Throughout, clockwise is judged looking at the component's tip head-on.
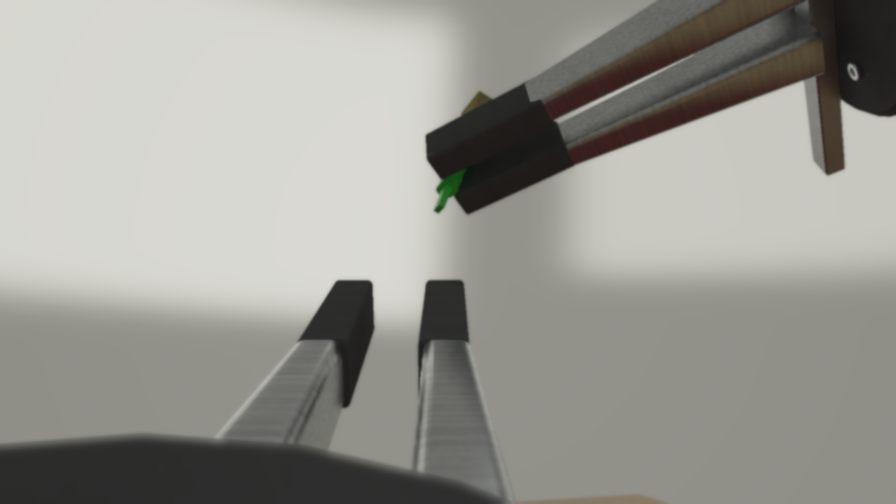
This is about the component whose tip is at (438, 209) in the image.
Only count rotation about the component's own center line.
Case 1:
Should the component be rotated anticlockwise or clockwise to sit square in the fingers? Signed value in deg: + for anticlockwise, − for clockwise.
-32
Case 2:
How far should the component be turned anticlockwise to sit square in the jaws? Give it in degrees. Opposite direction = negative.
-32
